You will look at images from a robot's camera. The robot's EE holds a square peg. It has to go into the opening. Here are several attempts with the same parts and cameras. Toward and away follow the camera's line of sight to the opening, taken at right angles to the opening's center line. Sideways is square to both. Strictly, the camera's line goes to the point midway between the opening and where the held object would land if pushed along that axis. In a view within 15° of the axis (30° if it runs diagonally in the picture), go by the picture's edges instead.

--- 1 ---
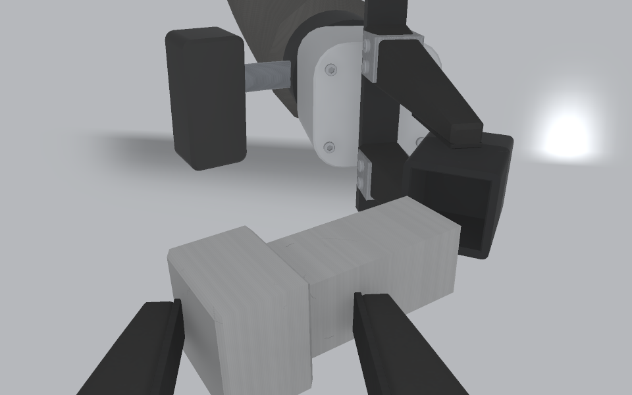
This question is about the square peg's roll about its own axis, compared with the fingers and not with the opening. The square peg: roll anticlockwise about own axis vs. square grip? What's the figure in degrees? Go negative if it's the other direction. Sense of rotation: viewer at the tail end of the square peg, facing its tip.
5
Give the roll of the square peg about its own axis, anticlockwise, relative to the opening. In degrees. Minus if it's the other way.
0
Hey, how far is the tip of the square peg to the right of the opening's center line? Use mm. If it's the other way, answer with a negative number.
0
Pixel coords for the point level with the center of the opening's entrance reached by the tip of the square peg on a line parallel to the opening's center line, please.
(446, 210)

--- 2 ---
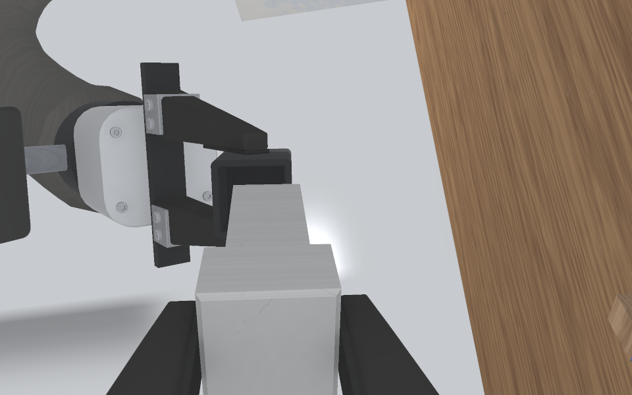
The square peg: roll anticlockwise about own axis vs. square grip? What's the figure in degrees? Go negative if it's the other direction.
0
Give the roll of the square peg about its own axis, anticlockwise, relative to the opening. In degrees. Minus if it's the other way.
-1
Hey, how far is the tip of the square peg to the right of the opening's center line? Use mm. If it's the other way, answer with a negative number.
6
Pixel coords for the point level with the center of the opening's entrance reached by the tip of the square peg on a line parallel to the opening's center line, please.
(270, 198)

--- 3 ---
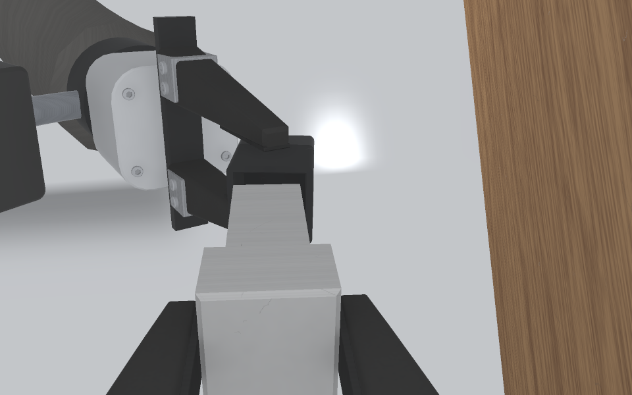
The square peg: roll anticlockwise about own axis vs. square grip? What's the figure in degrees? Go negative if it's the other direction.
0
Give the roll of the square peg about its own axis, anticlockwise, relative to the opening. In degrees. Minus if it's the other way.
0
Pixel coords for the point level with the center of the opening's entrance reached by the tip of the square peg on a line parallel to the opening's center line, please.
(270, 199)

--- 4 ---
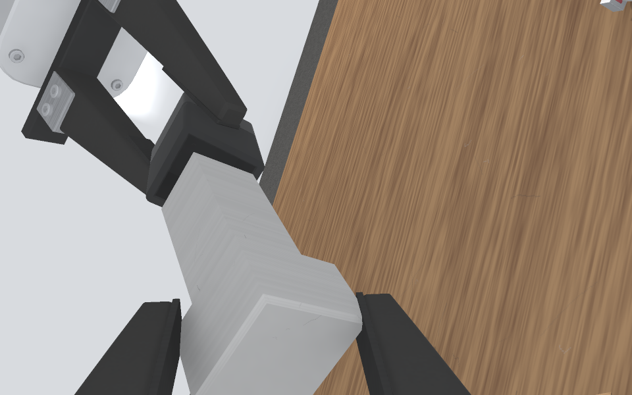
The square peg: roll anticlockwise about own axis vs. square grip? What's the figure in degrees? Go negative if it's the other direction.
-33
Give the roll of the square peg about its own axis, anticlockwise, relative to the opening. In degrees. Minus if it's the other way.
0
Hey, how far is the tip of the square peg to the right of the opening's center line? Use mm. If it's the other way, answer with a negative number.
0
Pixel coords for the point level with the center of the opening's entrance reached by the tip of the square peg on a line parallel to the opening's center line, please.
(206, 175)

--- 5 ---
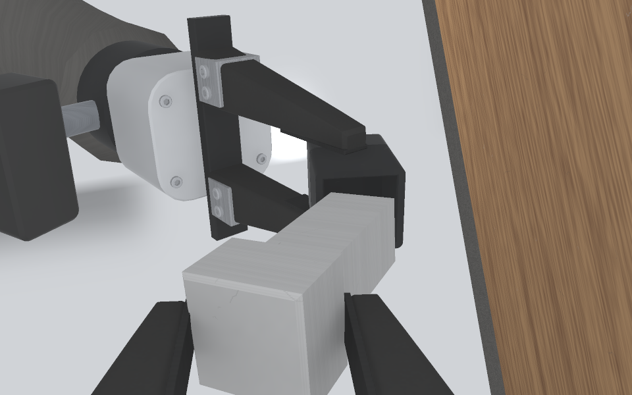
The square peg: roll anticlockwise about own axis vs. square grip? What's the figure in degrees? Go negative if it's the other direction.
5
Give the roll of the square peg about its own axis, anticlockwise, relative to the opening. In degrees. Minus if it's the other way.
3
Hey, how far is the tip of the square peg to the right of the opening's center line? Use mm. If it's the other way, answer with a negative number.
-1
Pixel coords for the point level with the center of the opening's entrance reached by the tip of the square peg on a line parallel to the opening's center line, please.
(358, 213)

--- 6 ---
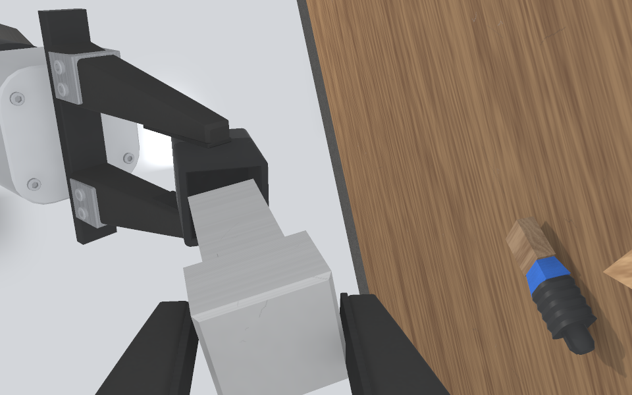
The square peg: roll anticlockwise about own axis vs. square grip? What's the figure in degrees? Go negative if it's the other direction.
11
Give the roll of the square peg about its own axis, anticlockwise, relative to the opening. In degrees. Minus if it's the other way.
11
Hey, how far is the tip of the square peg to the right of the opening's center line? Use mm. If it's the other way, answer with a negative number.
-1
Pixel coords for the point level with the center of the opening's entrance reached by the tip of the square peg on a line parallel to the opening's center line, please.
(223, 203)
